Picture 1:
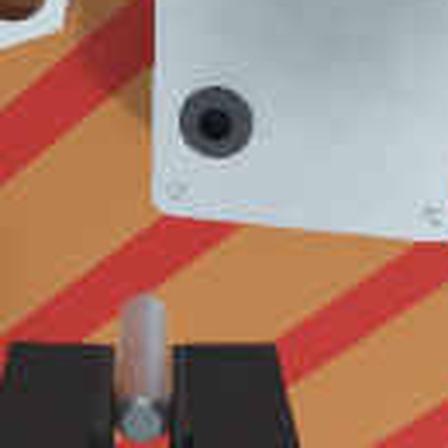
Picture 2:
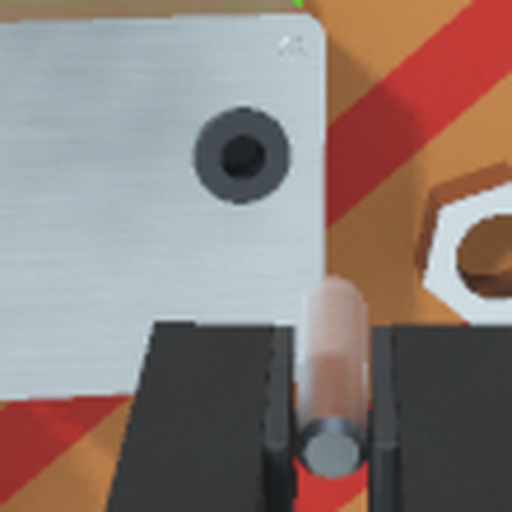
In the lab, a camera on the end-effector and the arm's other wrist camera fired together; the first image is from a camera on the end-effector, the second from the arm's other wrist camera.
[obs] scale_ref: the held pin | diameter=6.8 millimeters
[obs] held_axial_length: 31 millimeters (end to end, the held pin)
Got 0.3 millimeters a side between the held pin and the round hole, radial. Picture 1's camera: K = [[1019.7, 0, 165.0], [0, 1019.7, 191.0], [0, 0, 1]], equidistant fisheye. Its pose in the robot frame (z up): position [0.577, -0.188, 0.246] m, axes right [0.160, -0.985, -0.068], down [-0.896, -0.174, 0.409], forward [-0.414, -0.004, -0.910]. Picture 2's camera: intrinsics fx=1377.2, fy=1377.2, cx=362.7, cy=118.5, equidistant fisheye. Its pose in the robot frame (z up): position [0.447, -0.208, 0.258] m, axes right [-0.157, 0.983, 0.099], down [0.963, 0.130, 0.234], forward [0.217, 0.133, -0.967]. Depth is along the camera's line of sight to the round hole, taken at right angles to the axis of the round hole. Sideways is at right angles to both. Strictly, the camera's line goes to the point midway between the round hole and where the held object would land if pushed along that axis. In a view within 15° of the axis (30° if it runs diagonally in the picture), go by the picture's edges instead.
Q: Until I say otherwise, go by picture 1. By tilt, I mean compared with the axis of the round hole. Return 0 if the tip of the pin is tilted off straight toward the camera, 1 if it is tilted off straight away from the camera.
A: 1
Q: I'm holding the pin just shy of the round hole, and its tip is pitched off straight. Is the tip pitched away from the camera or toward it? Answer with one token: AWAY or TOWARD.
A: AWAY
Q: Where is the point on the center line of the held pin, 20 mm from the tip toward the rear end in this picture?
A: (142, 379)
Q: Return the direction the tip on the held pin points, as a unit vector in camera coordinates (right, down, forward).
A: [-0.02, -0.32, 0.95]
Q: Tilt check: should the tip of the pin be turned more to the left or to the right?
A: right
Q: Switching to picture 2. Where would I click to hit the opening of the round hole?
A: (243, 157)
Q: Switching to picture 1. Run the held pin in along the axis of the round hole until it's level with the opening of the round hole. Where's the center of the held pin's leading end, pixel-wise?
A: (217, 138)
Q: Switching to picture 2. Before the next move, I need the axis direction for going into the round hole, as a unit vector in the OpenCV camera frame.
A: [-0.23, -0.23, 0.95]
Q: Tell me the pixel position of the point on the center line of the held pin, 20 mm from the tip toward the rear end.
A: (332, 393)
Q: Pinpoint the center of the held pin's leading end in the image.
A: (333, 301)
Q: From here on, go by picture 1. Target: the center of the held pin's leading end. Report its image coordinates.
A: (143, 312)
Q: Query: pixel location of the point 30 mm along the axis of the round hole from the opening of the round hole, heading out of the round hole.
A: (190, 180)
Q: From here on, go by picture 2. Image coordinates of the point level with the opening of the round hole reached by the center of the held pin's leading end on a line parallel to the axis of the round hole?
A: (239, 139)
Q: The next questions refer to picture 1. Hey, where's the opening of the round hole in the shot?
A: (215, 124)
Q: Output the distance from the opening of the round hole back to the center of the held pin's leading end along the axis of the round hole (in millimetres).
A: 72.3
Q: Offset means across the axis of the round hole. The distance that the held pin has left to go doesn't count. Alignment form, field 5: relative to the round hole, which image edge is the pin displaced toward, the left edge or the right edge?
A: Right edge
